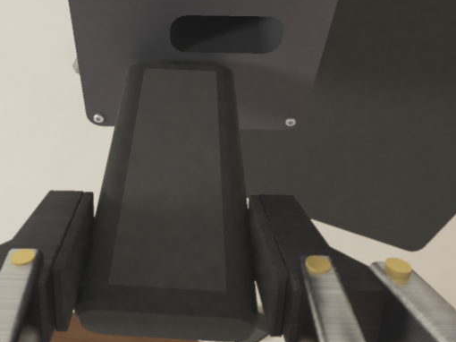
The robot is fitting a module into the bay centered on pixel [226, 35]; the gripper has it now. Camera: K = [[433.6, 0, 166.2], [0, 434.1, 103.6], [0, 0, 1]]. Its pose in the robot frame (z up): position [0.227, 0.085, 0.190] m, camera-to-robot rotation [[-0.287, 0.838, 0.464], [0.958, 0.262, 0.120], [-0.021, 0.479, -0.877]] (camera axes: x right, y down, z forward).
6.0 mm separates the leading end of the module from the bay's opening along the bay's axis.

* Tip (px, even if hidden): (180, 78)
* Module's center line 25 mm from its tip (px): (177, 122)
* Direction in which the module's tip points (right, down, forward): [0.06, -0.64, 0.76]
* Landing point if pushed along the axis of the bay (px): (180, 69)
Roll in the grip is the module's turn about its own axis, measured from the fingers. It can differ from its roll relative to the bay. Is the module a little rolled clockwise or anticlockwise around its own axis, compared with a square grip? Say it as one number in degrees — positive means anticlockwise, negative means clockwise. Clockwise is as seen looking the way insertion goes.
0
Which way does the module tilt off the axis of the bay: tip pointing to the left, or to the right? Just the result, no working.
Right
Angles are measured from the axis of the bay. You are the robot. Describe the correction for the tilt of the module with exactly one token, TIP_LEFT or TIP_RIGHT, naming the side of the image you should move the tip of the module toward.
TIP_LEFT
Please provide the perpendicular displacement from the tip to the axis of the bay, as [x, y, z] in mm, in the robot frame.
[-19.4, 11.5, 3.3]
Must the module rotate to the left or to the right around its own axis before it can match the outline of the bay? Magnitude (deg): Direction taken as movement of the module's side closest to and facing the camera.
0 degrees
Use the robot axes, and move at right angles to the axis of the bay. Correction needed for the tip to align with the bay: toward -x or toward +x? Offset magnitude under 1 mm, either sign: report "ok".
-x
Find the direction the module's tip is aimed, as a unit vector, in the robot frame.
[-0.20, -0.02, -0.98]
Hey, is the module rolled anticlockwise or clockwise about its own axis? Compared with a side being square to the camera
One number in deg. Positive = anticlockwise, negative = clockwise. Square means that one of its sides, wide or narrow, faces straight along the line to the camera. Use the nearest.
1
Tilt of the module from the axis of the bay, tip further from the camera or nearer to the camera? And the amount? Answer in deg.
1 degree further
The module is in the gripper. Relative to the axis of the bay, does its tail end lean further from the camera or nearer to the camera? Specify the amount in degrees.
1 degree nearer
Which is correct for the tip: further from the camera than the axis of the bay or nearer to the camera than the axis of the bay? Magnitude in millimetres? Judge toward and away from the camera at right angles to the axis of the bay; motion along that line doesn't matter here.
13.7 mm further
